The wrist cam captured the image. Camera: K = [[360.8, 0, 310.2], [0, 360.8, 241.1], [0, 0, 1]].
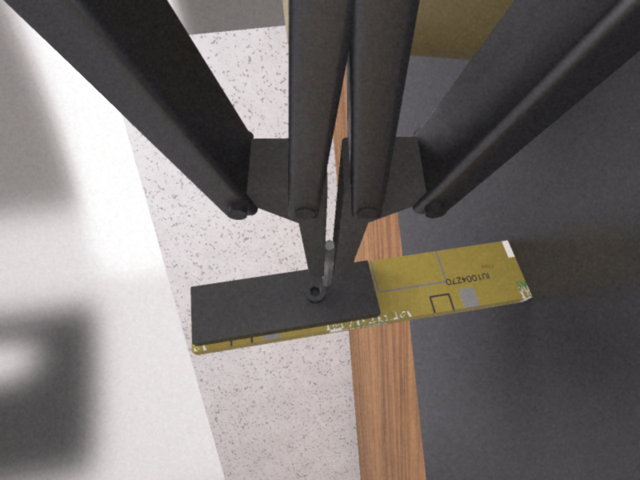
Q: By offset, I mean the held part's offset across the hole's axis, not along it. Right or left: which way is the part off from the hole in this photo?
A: It's off to the right.
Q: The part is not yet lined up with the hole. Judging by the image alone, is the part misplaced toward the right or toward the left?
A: Toward the right
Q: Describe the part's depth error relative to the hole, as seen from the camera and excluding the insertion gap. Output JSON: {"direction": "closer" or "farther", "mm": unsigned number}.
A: {"direction": "farther", "mm": 4}
